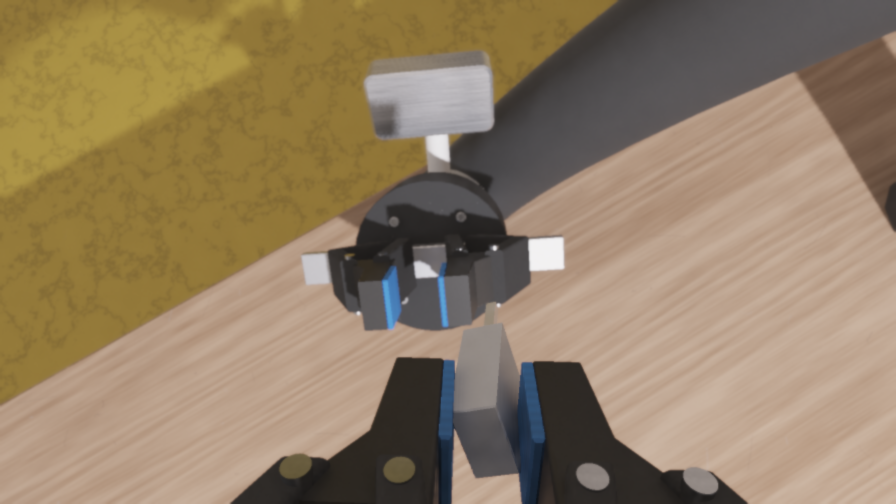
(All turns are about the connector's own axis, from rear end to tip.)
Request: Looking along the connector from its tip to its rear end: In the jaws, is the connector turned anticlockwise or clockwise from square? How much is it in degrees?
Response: Clockwise, 19 degrees
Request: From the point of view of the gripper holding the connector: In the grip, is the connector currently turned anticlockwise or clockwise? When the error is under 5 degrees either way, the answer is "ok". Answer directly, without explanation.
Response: Anticlockwise
